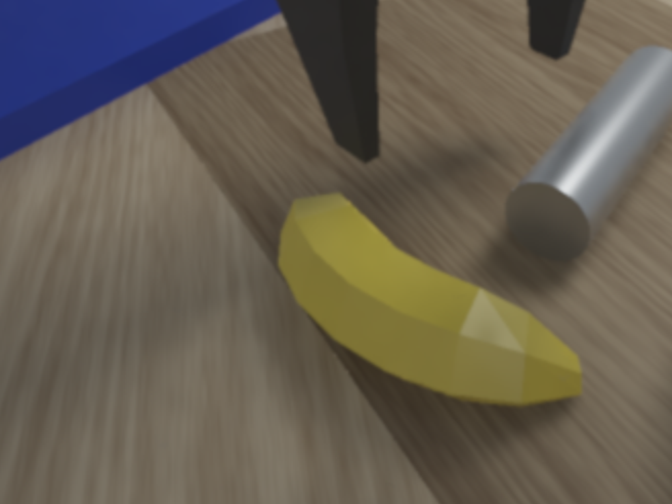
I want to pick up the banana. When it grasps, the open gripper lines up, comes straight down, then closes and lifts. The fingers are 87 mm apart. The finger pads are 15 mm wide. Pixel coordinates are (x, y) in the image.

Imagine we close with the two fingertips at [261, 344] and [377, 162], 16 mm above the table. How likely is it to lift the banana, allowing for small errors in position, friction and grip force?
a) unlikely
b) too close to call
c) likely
a
